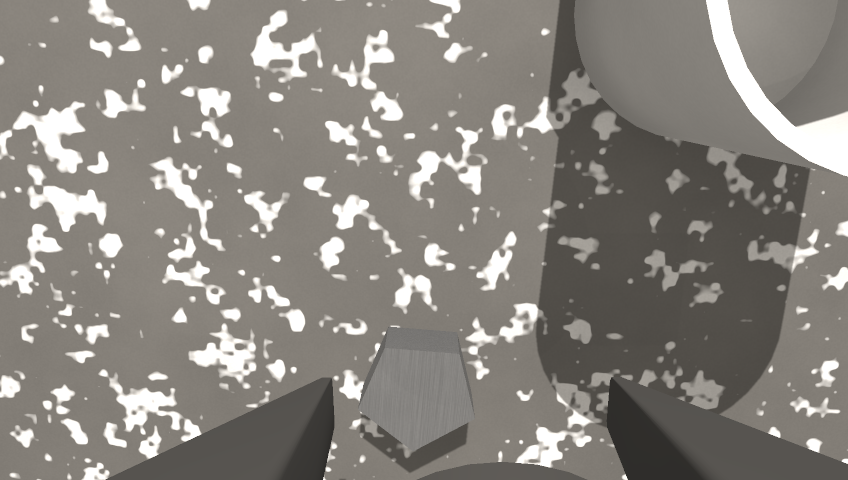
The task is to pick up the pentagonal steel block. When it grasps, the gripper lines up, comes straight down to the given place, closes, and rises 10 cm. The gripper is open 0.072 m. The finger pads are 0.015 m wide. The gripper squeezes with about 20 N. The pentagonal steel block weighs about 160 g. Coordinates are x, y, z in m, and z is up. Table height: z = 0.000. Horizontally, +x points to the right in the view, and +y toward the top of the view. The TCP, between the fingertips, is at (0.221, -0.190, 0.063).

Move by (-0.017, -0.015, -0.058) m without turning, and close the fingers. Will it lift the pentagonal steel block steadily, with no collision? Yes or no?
Yes

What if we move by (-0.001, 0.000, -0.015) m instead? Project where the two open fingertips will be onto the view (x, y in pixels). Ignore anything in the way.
(336, 375) and (588, 374)
